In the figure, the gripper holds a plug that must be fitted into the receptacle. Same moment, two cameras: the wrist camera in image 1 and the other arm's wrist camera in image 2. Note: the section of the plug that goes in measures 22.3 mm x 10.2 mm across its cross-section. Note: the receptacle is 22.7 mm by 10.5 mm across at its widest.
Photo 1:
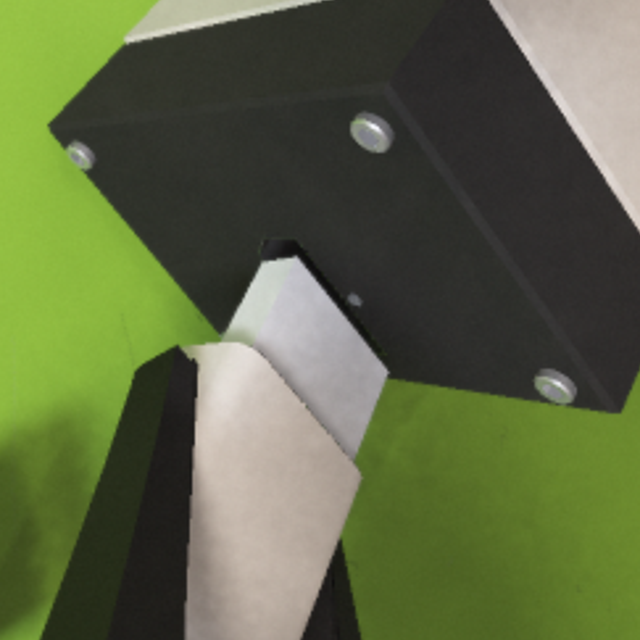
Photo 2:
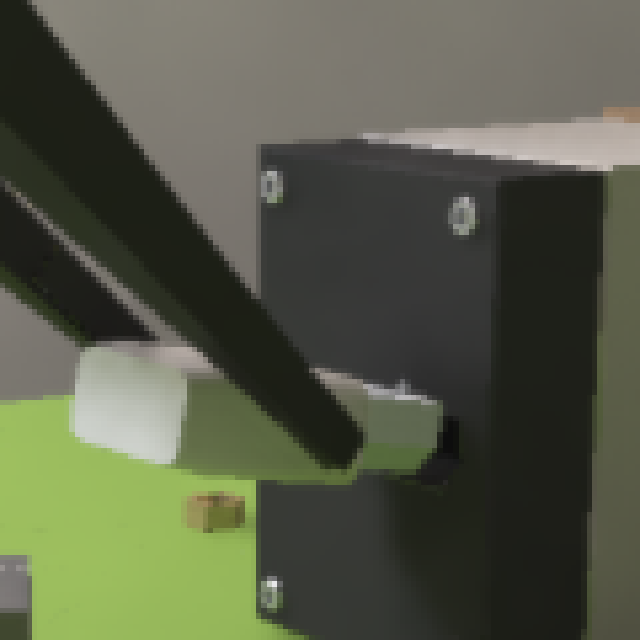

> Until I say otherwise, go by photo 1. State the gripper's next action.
Tilt the plug's back end 7.0 deg left and 8.7 deg away from the camera, pivoting on its tip. Shift the plug 1.6 mm left and 2.5 mm away from the camera. Then slide it straight in.
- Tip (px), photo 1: [315, 317]
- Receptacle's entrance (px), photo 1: [315, 295]
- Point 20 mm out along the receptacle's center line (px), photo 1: [236, 415]
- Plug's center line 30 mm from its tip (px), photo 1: [220, 521]
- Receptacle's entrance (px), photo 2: [404, 443]
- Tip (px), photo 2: [384, 425]
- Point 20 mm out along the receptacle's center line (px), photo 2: [294, 462]
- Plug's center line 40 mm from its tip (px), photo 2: [157, 407]
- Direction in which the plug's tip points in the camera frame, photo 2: [0.73, 0.01, 0.68]
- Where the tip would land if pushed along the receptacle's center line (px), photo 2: [403, 422]
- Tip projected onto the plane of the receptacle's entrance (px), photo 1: [329, 295]
